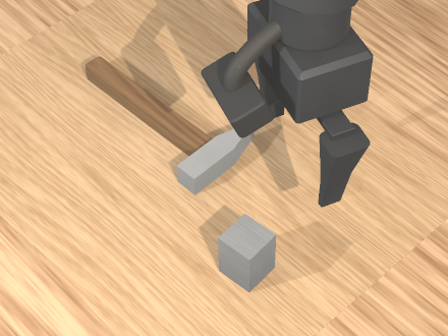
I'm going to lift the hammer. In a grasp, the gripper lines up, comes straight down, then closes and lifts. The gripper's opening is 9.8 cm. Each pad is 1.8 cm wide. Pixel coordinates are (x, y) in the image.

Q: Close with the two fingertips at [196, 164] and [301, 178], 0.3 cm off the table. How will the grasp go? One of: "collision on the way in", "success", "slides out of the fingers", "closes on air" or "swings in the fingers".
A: collision on the way in
